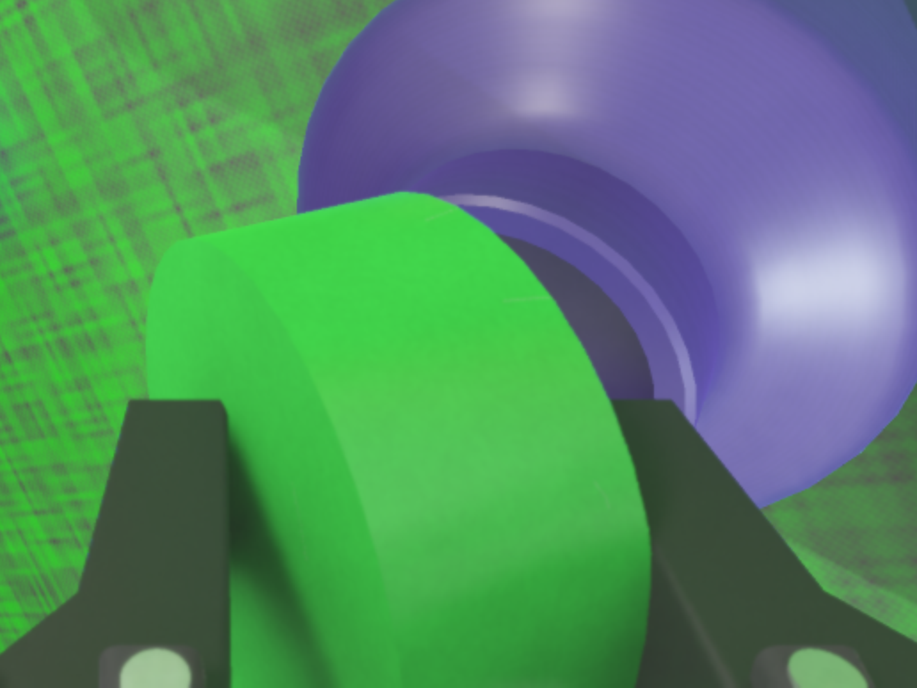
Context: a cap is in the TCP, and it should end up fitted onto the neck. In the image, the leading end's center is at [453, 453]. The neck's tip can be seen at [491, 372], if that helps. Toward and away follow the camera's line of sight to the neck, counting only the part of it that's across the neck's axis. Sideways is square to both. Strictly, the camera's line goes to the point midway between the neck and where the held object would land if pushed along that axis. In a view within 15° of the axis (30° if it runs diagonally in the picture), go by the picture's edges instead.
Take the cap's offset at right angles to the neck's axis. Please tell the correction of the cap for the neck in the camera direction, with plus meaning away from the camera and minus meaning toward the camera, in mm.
+11.5 mm

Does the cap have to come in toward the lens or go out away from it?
out

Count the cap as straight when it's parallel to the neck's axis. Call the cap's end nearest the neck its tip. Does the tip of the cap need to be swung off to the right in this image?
No.

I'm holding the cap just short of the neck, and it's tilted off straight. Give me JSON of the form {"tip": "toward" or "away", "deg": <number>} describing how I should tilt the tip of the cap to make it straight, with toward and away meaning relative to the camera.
{"tip": "away", "deg": 14.3}

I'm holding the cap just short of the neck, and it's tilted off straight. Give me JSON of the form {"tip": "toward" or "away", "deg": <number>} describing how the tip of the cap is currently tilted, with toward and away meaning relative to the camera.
{"tip": "toward", "deg": 14.3}
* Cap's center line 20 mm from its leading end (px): [281, 510]
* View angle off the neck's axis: 36.8°
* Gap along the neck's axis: 30.8 mm
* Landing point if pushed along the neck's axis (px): [540, 317]
